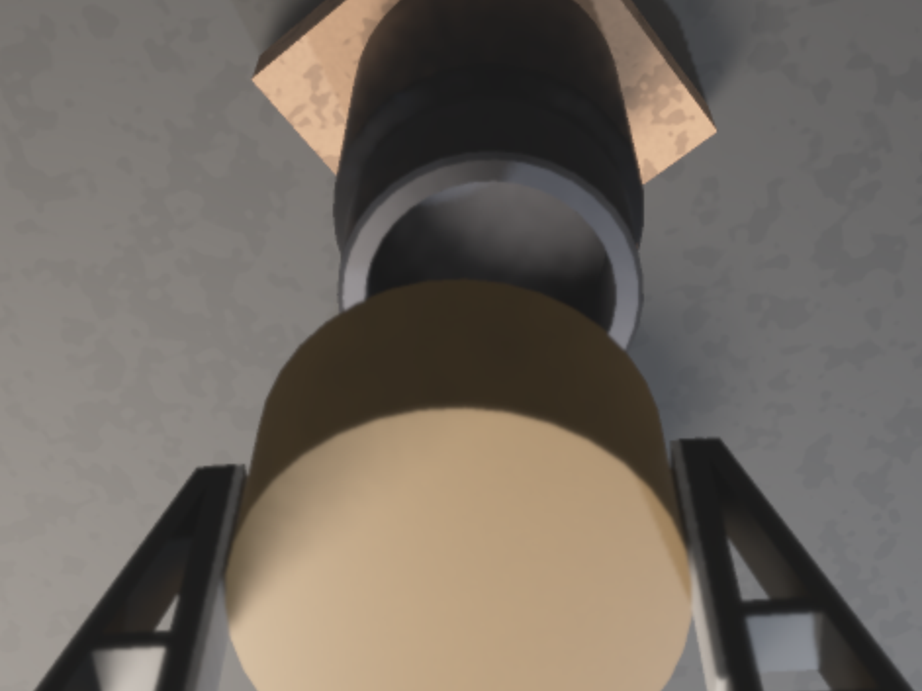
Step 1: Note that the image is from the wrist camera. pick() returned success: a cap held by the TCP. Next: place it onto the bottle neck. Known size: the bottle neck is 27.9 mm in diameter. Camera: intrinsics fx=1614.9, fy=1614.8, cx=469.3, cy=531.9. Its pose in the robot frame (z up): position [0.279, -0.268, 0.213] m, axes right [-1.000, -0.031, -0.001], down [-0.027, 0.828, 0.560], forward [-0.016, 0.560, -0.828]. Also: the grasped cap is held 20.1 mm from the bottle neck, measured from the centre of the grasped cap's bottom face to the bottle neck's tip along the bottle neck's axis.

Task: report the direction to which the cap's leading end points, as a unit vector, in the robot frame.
[0.00, 0.00, -1.00]

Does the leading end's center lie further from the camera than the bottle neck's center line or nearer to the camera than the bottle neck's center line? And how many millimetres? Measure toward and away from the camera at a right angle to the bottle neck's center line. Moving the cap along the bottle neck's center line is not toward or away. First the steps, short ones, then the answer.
Leading end at (460, 464), bottle neck at (490, 301)
Gap along the axis ≈ 20.1 mm
Pushed straight on, it lands at (461, 349)
Its miss has a component of 48.6 px further from the camera
Scale that way ≈ 9.84 px/mm
Offset = 48.6 / 9.84 = 4.9 mm
So: Further, 4.9 mm

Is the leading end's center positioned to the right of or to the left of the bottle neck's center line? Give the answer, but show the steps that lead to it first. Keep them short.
Leading end at (460, 464), bottle neck at (490, 301)
Gap along the axis ≈ 20.1 mm
Pushed straight on, it lands at (461, 349)
Its miss has a component of 29.0 px to the left
Scale that way ≈ 10.93 px/mm
Offset = 29.0 / 10.93 = 2.7 mm
So: Left
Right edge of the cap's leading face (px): (663, 463)
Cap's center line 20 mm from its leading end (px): (458, 610)
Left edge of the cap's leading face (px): (257, 465)
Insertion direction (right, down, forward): [0.00, -0.56, 0.83]
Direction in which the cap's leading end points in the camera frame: [0.00, -0.56, 0.83]
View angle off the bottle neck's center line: 26°
